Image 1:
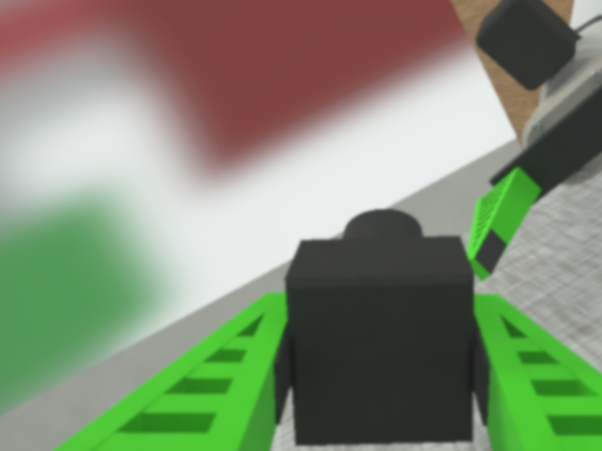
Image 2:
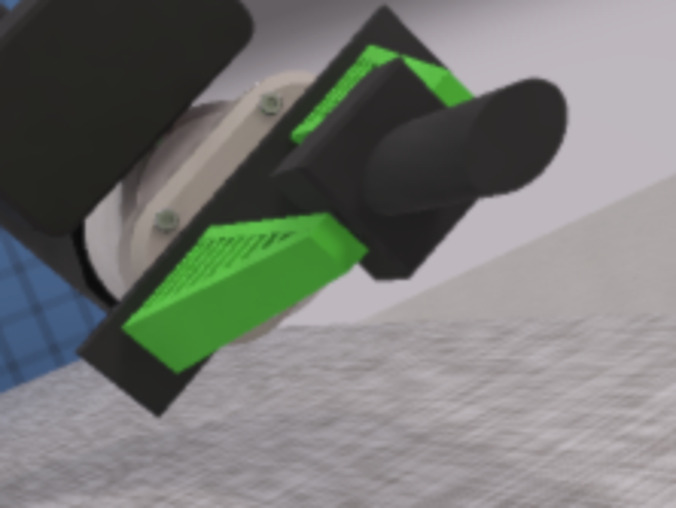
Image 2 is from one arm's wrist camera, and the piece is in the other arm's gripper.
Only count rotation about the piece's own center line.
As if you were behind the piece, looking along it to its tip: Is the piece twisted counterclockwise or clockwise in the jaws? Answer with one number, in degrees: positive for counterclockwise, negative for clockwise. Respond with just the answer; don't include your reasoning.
+2

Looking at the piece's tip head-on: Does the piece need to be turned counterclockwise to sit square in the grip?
yes

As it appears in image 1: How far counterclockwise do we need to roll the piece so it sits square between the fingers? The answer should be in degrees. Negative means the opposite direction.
-2

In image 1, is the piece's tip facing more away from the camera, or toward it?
away
